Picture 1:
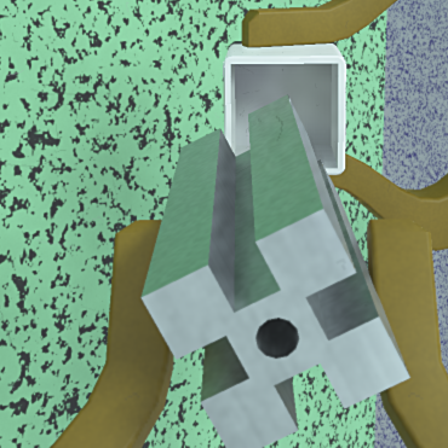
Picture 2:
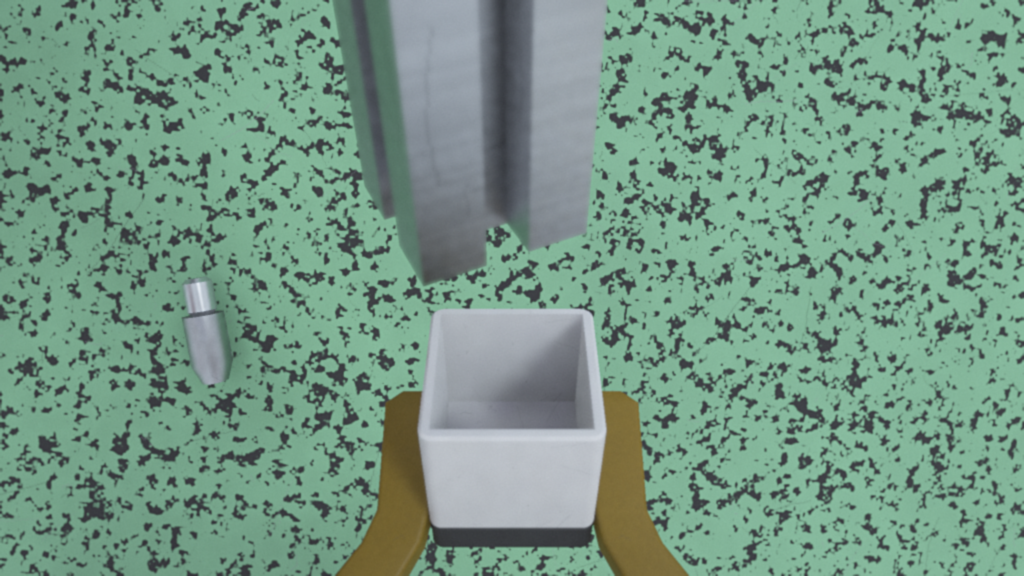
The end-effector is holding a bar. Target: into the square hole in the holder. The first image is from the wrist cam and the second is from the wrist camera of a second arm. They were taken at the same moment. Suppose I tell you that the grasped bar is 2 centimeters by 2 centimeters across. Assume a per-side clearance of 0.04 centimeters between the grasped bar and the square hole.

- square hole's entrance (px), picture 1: (284, 116)
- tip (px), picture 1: (261, 172)
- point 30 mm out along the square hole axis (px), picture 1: (287, 153)
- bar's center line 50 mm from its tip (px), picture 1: (272, 286)
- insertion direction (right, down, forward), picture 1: [0.01, -0.18, 0.98]
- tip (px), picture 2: (471, 208)
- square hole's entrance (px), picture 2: (512, 367)
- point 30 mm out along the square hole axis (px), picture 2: (512, 182)
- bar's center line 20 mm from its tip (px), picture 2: (463, 50)
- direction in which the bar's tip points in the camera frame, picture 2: [0.00, 0.72, 0.70]
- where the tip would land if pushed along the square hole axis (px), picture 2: (477, 344)
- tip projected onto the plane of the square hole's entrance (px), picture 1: (262, 141)
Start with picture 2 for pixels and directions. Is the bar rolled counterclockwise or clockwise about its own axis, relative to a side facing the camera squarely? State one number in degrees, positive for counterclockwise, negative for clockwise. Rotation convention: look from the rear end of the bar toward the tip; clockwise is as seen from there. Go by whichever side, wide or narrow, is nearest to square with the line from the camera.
+22.2
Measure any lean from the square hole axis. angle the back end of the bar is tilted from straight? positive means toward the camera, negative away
+2.1°
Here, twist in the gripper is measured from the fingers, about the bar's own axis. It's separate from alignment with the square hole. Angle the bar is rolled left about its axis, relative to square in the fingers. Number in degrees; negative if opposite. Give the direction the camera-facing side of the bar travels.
-26.3
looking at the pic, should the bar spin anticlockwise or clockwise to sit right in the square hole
clockwise
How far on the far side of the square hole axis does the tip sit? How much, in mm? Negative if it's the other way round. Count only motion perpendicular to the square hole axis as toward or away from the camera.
+4.6
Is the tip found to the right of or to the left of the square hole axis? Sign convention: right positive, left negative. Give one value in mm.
-4.7
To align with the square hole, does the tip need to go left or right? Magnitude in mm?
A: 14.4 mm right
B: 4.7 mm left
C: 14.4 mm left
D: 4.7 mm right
D
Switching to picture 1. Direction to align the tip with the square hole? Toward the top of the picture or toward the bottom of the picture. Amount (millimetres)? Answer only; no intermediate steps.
up, 4.9 mm
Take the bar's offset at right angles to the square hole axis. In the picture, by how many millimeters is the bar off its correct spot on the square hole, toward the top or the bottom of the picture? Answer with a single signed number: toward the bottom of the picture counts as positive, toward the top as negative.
+4.9 mm
